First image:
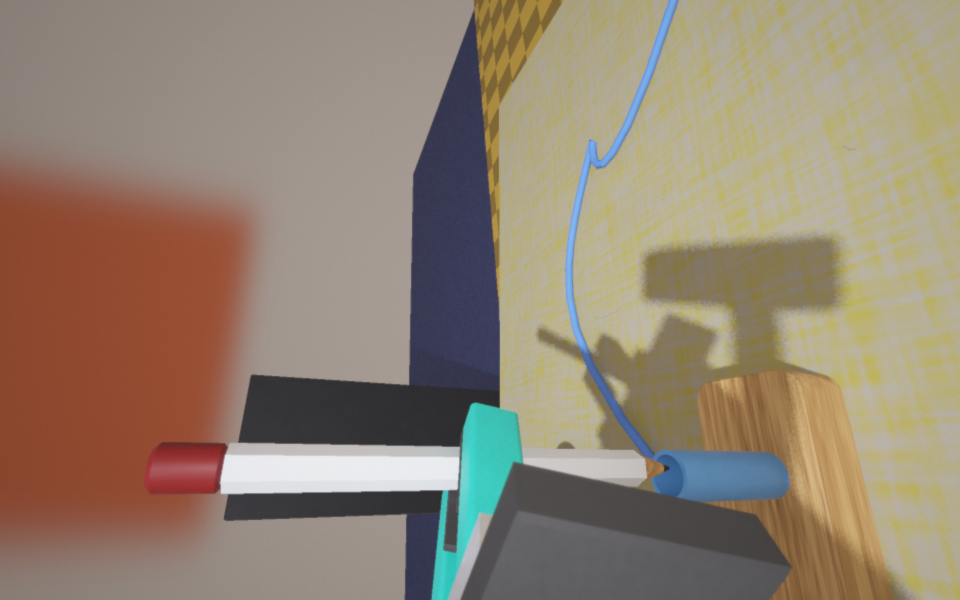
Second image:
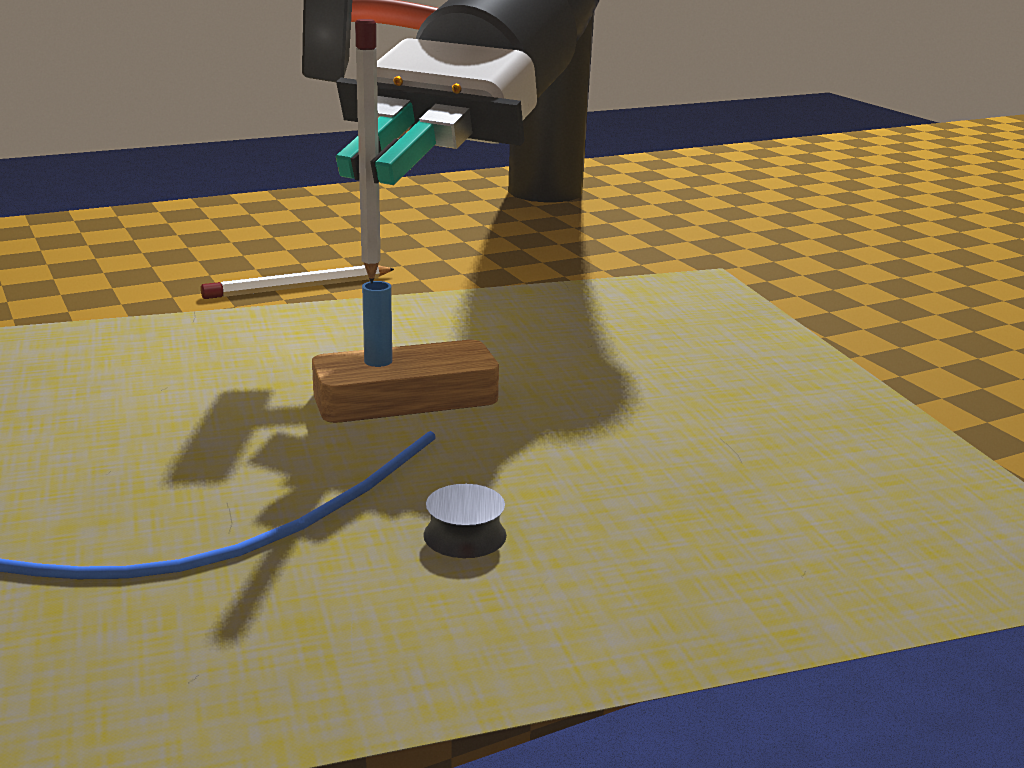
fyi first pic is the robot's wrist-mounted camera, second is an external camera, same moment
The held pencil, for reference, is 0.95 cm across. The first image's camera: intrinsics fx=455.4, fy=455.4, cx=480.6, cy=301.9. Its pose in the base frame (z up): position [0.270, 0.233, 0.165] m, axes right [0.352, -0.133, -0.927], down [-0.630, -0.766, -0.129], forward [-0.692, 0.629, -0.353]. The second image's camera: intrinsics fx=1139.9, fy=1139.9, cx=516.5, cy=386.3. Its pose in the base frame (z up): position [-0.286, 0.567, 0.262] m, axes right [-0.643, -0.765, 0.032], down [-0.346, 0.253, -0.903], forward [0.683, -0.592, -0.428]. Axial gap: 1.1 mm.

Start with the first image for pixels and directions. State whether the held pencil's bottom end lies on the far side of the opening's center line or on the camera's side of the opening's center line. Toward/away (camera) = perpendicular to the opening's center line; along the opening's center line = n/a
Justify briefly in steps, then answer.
The first image: leading end at (668, 468), opening at (667, 475)
The second image: leading end at (371, 283), opening at (376, 285)
Let g be the gap along the axis, d the offset away from the first image's camera, and s the offset downward in the first image
s ≈ -2.1 mm
In the first image it looks -0.4 mm out along the axis: 0.73 g + 0.68 d + 0.01 s = -0.4
In the second image it looks 1.5 mm out along the axis: 0.94 g - 0.34 d + 0.08 s = 1.5
Solving: g = 1.1 mm, d = -1.8 mm
Final answer: Camera's side
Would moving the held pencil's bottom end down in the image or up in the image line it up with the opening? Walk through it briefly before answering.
Leading end at (668, 468), opening at (667, 475)
Gap along the axis ≈ 1.1 mm
Pushed straight in, it lands at (671, 468)
Its miss has a component of 7.8 px up in the image
Scale that way ≈ 3.71 px/mm
Offset = 7.8 / 3.71 = 2.1 mm
Final answer: Down
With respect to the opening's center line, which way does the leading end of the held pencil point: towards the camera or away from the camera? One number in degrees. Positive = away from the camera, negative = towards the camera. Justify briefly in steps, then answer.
Leading end at (668, 468)
50 mm back along its center line: (511, 468)
If it were straight, that would be at (511, 468)
The difference has a component of 0.0 px towards the camera
At about 1.74 px/mm, that's 0.0 / 1.74 = 0.0 mm
Its tail end leans asin(0.0 / 50) = 0° that way
Final answer: 0
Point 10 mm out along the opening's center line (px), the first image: (640, 476)
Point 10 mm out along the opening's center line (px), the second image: (376, 266)
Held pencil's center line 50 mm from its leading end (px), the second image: (369, 185)
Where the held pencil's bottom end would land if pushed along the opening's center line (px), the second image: (371, 285)
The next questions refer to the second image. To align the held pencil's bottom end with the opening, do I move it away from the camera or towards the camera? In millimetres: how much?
Towards, 1.3 mm
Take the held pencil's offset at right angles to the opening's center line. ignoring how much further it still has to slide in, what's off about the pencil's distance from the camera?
it's too far
